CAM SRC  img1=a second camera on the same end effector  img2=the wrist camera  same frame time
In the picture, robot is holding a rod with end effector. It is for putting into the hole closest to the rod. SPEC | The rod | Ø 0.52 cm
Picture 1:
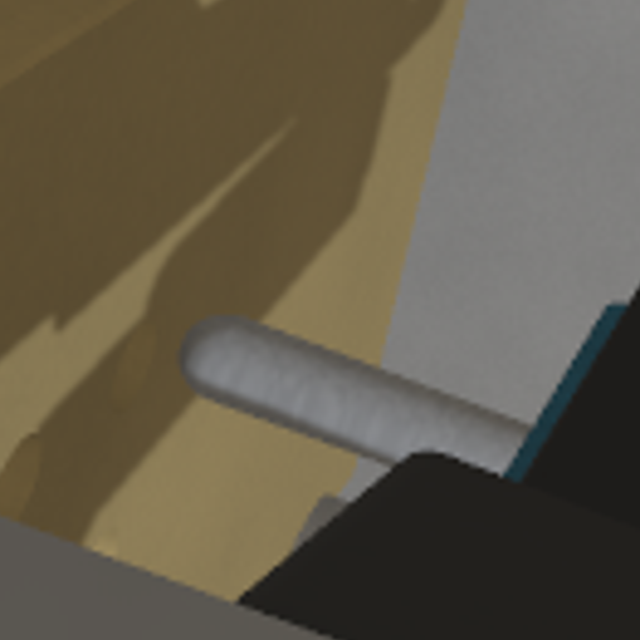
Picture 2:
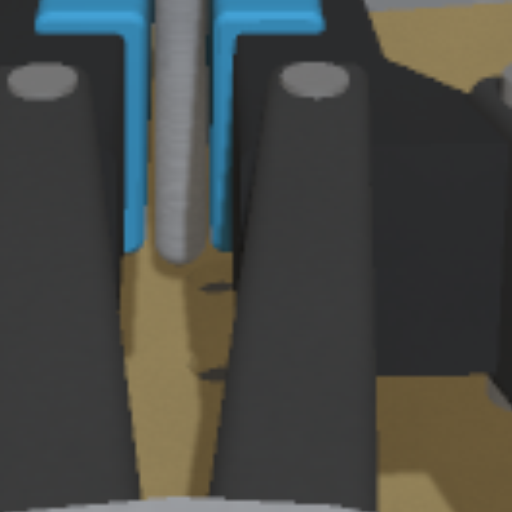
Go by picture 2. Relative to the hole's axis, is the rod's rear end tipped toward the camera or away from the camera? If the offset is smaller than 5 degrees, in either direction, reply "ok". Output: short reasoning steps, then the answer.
If it were straight, the rod would be seen about 60° from end-on
It's seen about 61° from end-on
Its rear end leans 61 - 60 = 1° away from the camera, so its tip points toward the camera
So: ok
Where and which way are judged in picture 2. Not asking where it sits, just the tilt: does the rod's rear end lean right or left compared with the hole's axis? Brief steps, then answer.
Tip at [180, 261]
20 mm back along its center line: [180, 71]
If it were straight, that would be at [168, 73]
The difference has a component of 12.1 px right
At about 10.33 px/mm, that's 12.1 / 10.33 = 1.2 mm
Its rear end leans asin(1.2 / 20) = 3° that way, so its tip points left
So: Right
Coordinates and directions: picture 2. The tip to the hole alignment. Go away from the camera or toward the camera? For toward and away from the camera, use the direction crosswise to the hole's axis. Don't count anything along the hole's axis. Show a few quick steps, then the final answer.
Picture 2: tip at [180, 261], hole at [217, 276]
Picture 1: tip at [183, 342], hole at [133, 367]
Let g be the gap along the axis, d the offset away from picture 2's camera, and s the offset to the right in picture 2
s ≈ -3.6 mm
In picture 2 it looks 1.7 mm out along the axis: 0.86 g + 0.51 d + 0.01 s = 1.7
In picture 1 it looks -2.2 mm across the axis (down is positive): -0.55 d + 0.84 s = -2.2
Solving: g = 2.9 mm, d = -1.5 mm
So: Away
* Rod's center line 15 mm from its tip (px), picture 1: [441, 438]
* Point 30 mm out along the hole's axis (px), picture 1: [637, 530]
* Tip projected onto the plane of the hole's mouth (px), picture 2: [182, 288]
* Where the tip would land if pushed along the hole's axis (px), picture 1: [131, 325]
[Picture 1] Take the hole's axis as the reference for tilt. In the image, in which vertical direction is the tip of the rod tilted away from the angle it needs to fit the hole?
Up
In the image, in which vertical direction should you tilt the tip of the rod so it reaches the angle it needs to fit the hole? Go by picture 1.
Down
